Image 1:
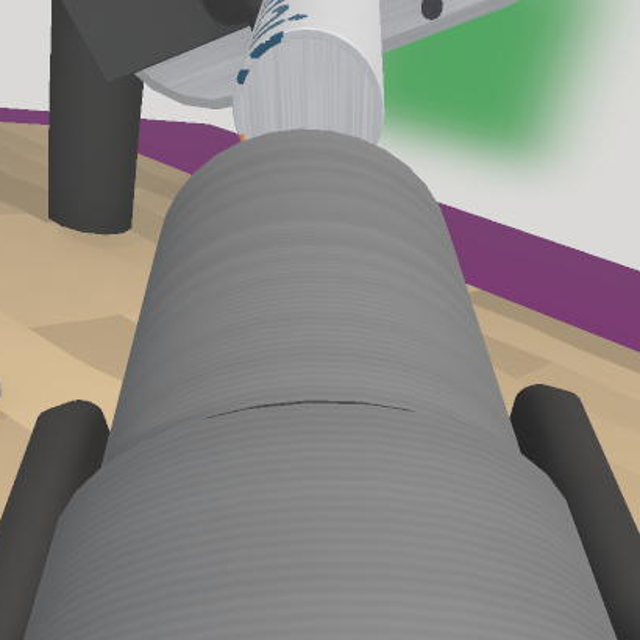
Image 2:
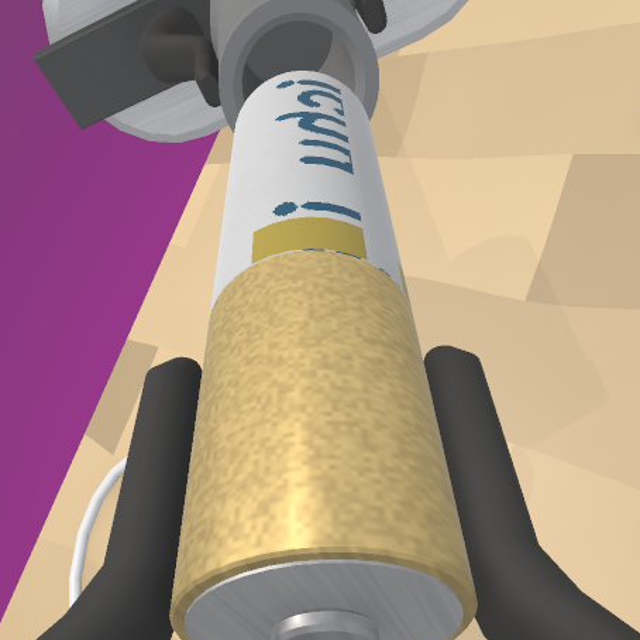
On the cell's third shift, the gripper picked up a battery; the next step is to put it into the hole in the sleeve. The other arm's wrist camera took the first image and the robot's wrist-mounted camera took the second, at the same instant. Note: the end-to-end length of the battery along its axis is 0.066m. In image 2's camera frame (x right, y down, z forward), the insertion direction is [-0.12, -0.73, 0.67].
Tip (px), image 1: (308, 115)
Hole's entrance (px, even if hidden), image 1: (305, 279)
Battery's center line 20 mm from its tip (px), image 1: (316, 55)
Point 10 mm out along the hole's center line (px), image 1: (303, 225)
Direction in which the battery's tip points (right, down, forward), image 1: [-0.05, 0.75, -0.66]
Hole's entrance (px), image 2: (300, 89)
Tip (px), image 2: (303, 144)
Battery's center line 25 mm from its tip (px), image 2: (307, 250)
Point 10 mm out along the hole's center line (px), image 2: (306, 113)
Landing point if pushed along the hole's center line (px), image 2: (285, 68)
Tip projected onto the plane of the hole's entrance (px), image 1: (315, 240)

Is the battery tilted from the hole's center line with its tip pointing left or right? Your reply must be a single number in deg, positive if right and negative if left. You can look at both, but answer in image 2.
+5

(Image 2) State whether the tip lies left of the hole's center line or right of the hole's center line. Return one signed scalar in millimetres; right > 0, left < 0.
-2

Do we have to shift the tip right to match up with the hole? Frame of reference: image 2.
Yes

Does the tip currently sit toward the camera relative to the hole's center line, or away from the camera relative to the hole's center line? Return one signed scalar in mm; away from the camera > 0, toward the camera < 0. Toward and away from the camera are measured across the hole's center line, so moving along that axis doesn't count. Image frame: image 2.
-4

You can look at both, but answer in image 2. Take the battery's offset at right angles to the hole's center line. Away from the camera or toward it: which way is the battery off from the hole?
toward

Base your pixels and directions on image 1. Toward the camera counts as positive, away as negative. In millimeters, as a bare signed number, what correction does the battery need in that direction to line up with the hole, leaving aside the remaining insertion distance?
-4

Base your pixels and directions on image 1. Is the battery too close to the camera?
Yes.
